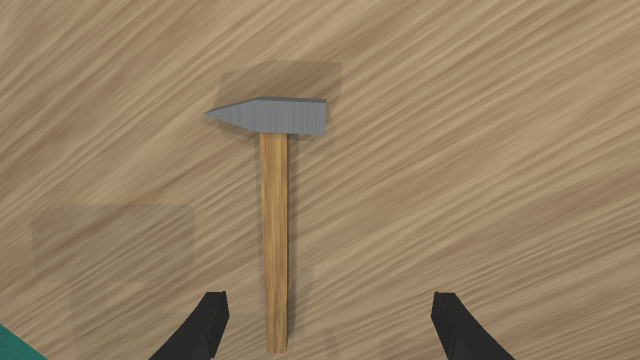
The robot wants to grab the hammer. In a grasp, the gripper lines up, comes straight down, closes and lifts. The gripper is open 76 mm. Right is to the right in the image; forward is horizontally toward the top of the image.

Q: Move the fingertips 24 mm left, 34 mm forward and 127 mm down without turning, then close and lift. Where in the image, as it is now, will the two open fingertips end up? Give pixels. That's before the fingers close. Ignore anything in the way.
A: (241, 134) and (347, 133)

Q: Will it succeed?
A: Yes.

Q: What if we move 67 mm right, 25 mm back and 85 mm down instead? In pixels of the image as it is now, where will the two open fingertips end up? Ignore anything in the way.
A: (371, 238) and (487, 238)

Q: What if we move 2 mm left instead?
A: (223, 303) and (428, 304)

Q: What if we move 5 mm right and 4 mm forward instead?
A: (241, 295) and (448, 296)

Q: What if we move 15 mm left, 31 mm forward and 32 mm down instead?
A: (207, 192) and (384, 191)
